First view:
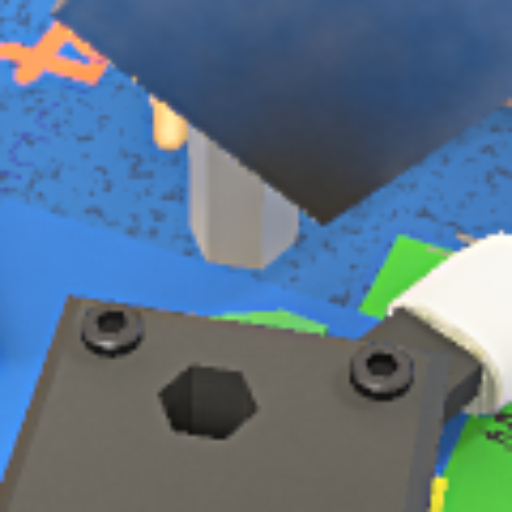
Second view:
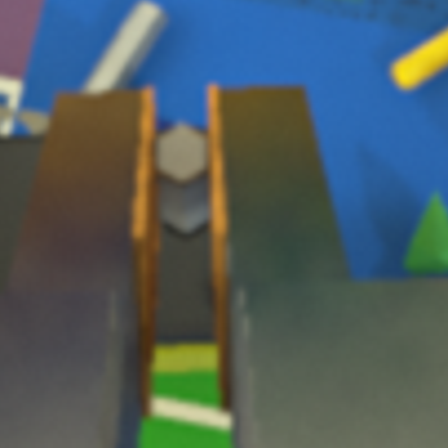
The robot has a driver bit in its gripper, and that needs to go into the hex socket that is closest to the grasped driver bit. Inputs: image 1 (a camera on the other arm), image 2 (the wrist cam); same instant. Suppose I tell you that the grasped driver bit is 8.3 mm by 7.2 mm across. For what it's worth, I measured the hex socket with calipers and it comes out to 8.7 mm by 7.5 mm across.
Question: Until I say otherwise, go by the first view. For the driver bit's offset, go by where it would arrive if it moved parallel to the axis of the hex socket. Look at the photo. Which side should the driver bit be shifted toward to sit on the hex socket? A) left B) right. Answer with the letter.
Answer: A

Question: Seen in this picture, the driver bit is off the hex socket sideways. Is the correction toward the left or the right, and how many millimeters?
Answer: Toward the left, 2.6 mm
